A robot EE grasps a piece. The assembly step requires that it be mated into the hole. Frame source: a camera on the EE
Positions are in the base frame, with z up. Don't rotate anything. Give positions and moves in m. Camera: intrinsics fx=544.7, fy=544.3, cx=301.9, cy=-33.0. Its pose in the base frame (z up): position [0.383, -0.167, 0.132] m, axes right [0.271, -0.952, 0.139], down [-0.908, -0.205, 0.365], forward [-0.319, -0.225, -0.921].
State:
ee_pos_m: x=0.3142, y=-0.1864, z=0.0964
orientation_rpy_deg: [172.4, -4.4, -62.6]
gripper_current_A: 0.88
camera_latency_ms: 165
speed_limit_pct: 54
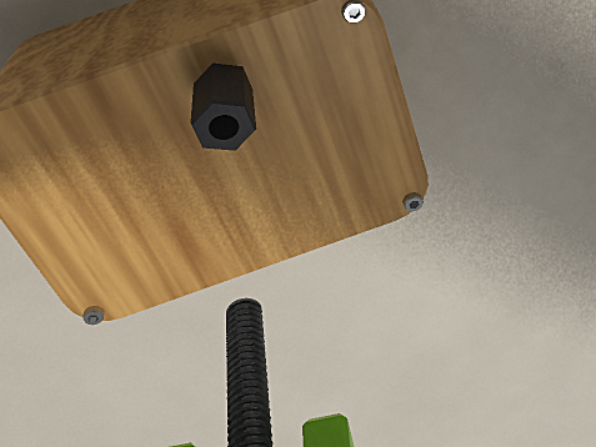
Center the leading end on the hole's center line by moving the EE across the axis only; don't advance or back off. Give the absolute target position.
x=0.3174, y=-0.1832, z=0.0964

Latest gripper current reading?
0.88 A
